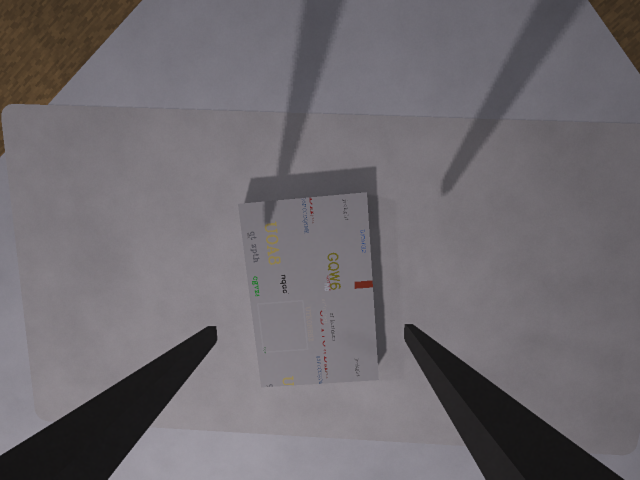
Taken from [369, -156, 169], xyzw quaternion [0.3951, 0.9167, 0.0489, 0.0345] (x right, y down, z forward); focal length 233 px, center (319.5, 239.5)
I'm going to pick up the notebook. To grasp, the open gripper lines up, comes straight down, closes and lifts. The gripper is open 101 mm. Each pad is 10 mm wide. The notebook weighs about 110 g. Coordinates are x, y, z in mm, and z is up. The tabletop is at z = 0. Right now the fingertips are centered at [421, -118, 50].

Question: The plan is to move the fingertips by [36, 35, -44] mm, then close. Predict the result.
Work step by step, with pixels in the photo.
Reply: Open fingertips: [248, 365] and [382, 365]
Their height above the table: 6 mm
Way in: clear.
The fingers overlap it by 6 mm from their tips.
Width at the pads: 86 mm
Once gripped, the pads press on it head-on.
Weight: about 110 g
Center of mass: [311, 292], 57 mm horizontally from the middle of where it's gripped
The pads can hold that.
Answer: It's held firmly, and lifts cleanly.
